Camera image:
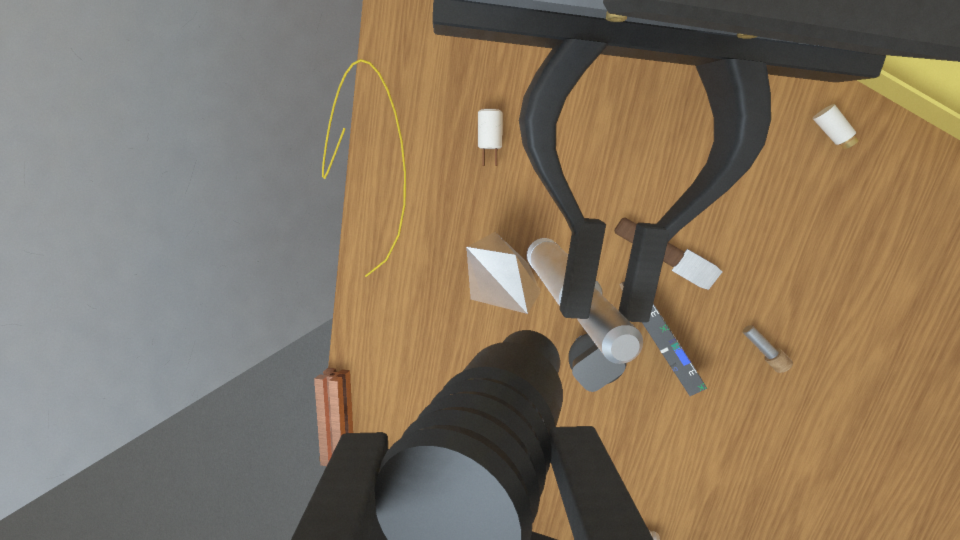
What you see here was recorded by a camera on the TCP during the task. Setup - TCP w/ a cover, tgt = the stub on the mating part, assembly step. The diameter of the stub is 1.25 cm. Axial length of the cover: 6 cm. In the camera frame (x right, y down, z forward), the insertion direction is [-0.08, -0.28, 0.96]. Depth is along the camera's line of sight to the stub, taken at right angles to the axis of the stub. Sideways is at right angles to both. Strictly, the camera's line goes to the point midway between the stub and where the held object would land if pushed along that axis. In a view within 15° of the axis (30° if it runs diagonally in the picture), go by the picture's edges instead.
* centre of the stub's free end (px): (625, 347)
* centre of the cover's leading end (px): (529, 359)
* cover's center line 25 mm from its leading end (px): (505, 403)
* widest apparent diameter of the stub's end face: 29 px
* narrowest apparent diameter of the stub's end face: 25 px
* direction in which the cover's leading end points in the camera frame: [0.31, -0.20, 0.93]
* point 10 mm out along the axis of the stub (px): (640, 364)
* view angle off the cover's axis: 26.0°
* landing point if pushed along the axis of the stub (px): (525, 351)

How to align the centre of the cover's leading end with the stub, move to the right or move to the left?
right

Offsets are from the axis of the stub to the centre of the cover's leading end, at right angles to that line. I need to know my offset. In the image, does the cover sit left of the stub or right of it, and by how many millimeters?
Left of it, 24.7 mm

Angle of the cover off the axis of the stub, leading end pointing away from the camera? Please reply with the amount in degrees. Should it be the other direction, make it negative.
+16.1

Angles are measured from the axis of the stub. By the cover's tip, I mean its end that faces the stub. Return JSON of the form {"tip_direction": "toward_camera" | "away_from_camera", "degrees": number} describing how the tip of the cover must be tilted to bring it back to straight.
{"tip_direction": "toward_camera", "degrees": 16.1}

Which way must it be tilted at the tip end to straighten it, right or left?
left

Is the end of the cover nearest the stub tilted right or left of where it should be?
right
